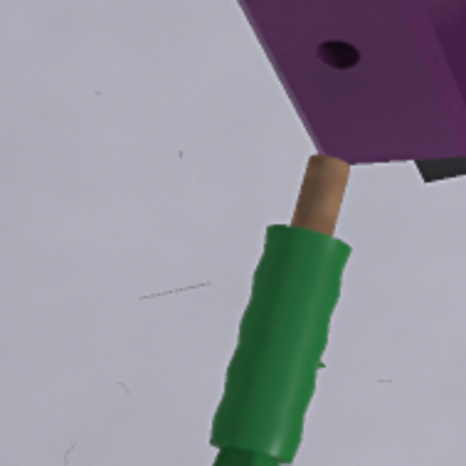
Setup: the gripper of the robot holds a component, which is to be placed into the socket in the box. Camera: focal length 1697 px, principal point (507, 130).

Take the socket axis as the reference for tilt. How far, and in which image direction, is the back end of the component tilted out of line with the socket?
4° to the left

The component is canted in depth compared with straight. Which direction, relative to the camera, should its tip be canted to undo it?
Away from the camera

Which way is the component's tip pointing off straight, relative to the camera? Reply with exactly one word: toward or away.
toward

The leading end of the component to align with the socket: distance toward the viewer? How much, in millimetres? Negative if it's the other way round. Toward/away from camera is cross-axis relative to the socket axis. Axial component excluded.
-1

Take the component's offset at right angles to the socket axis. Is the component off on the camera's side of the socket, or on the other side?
the camera's side

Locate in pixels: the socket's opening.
(338, 55)

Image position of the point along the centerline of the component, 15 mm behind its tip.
(282, 336)

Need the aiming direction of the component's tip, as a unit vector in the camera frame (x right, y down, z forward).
[0.22, -0.92, 0.31]

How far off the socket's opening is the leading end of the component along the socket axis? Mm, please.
12 mm

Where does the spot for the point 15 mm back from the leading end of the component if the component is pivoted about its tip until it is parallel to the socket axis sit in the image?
(300, 316)

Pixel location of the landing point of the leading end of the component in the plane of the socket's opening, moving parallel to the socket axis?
(351, 52)

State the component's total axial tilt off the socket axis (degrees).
20
